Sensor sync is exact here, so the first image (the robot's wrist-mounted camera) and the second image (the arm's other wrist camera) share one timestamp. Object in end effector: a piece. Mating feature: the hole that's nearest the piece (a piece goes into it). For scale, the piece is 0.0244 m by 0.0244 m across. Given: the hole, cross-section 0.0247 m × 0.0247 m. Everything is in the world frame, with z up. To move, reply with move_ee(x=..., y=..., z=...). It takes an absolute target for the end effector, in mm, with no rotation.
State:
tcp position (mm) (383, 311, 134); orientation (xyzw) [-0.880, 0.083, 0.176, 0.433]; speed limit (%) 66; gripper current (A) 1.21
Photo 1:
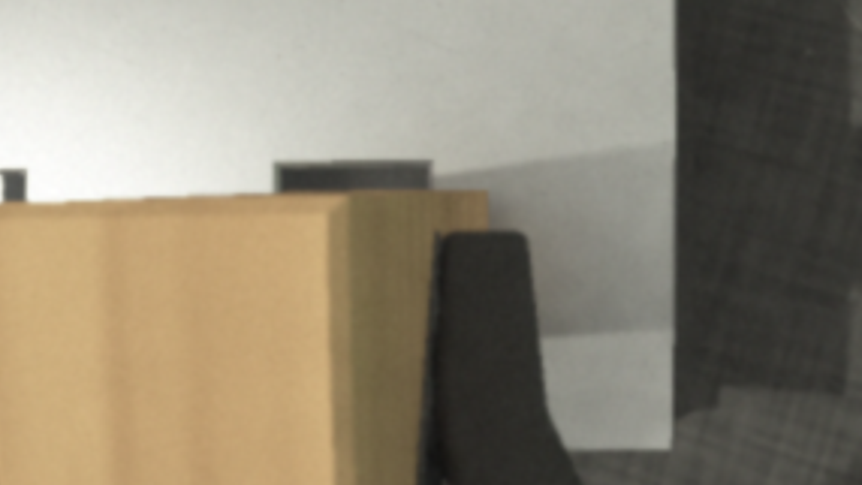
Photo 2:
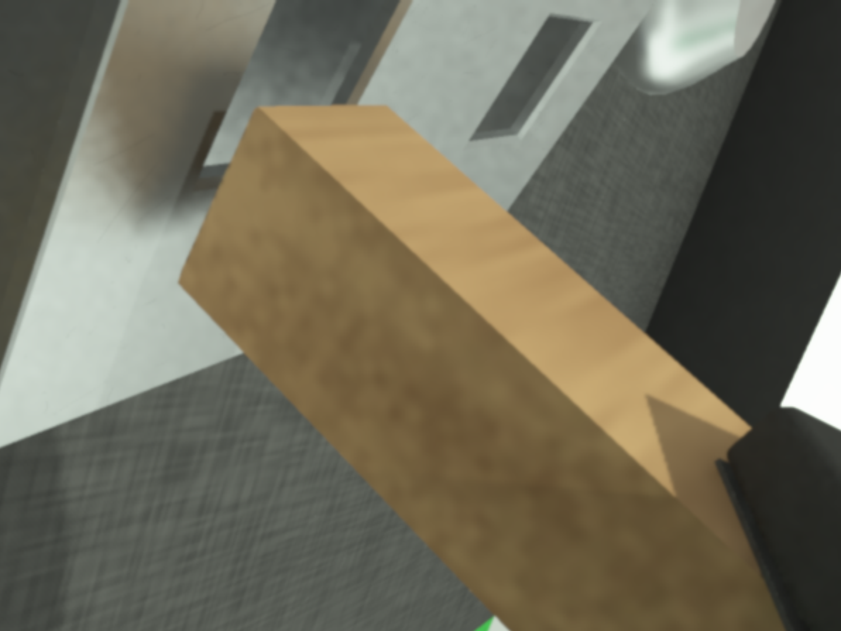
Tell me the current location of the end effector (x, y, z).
(383, 311, 134)
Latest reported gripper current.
1.21 A
